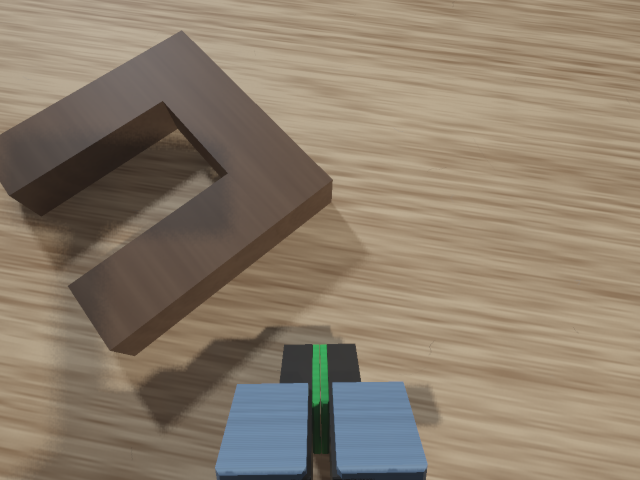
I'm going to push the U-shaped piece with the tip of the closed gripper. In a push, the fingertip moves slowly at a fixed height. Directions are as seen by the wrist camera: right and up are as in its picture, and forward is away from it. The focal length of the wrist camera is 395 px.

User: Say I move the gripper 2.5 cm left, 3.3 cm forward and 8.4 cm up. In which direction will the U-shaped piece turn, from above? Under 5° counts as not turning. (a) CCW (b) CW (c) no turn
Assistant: a

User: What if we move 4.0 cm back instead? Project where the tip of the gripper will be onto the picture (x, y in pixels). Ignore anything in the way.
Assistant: [319, 423]

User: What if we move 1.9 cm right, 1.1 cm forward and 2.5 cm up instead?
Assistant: [372, 288]
